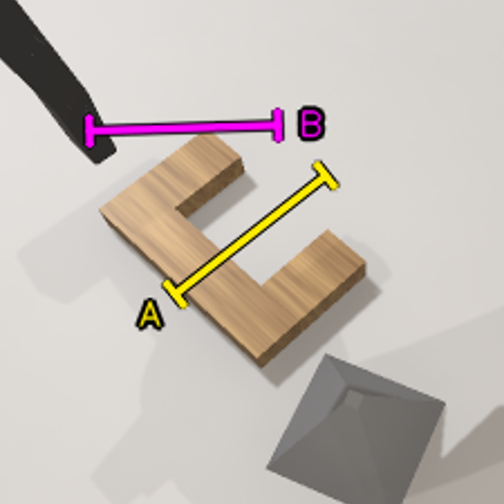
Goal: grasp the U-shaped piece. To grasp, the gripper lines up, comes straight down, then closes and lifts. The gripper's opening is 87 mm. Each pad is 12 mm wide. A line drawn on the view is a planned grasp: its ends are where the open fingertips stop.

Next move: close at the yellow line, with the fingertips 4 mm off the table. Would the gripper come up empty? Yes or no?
No
